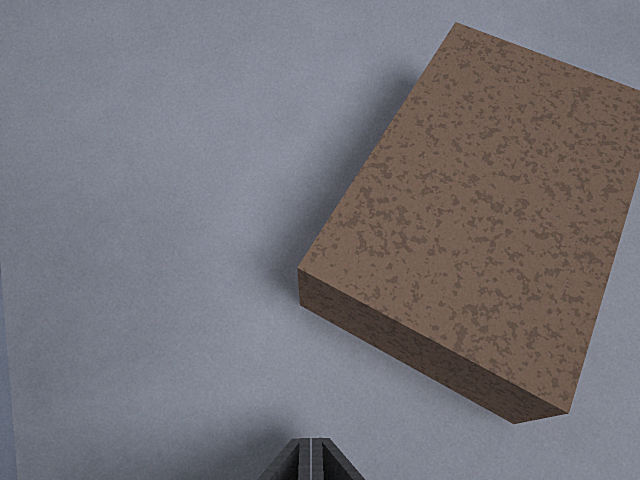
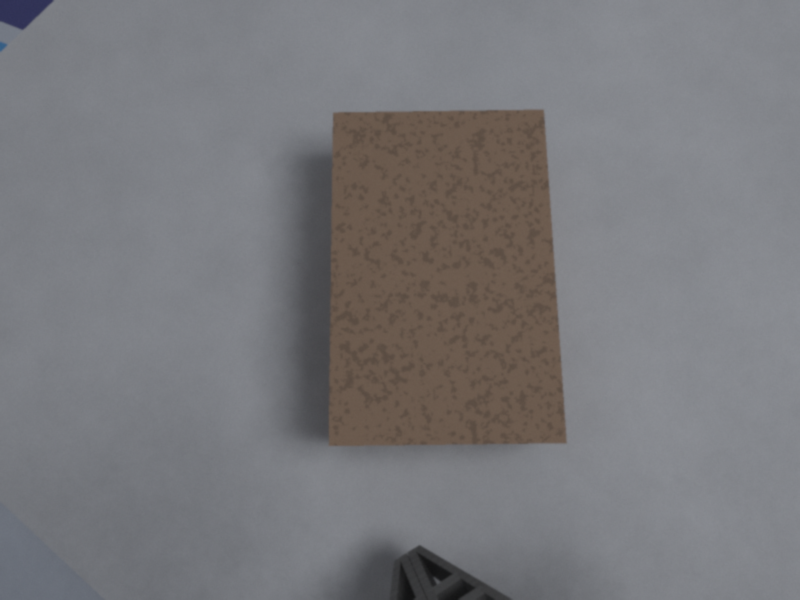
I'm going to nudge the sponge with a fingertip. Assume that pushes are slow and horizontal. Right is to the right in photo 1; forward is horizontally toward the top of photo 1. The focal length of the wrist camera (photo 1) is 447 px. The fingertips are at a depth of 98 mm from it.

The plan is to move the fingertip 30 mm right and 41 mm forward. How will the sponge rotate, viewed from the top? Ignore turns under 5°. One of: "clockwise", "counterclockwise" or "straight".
straight

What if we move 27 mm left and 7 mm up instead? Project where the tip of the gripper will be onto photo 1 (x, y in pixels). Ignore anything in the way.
(179, 463)

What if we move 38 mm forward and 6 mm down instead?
(312, 304)

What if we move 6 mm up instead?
(310, 463)

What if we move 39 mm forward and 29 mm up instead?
(312, 247)
